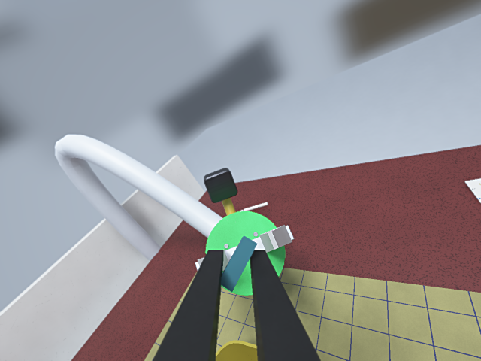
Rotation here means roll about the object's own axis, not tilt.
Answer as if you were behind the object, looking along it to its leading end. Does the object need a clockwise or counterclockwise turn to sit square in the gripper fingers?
Counterclockwise
